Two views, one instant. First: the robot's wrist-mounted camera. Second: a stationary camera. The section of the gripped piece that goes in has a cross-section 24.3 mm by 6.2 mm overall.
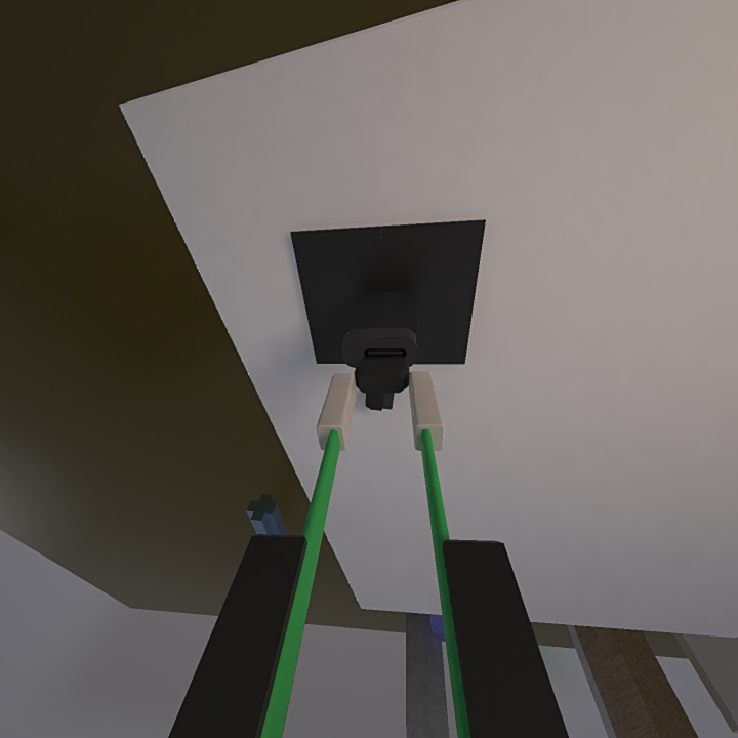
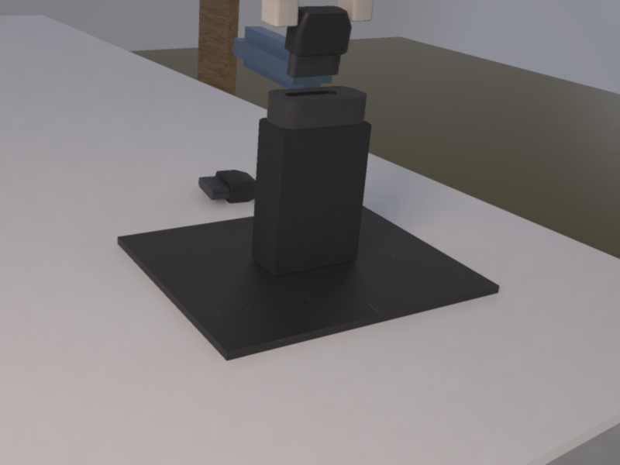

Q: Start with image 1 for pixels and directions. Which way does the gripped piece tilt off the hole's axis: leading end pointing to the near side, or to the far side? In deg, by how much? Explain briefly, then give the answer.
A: If it were straight, the gripped piece would be seen about 32° from end-on
It's seen about 23° from end-on
Its back end leans 32 - 23 = 9° to the near side, so its leading end points to the far side
=> Far side, 9 degrees
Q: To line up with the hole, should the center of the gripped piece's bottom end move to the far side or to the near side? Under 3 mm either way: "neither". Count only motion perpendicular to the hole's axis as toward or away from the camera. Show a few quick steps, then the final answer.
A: Image 1: leading end at (384, 361), hole at (385, 353)
Image 2: leading end at (312, 73), hole at (310, 93)
Let g be the gap along the axis, d the offset away from image 1's camera, and s the offset to the right in image 1
s ≈ -0.1 mm
In image 1 it looks 4.4 mm out along the axis: 0.51 g + 0.86 d = 4.4
In image 2 it looks 8.2 mm out along the axis: 0.97 g + 0.2 d - 0.1 s = 8.2
Solving: g = 8.4 mm, d = 0.1 mm
=> neither
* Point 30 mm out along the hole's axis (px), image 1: (381, 384)
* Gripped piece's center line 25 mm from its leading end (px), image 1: (381, 382)
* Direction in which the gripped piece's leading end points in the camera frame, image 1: [0.10, -0.41, 0.90]
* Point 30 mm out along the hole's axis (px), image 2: (316, 21)
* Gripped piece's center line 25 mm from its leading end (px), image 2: (321, 14)
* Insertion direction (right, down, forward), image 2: [-0.08, 0.92, 0.38]
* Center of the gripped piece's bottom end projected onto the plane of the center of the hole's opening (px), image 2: (310, 93)
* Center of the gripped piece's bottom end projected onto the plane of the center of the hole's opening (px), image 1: (384, 353)
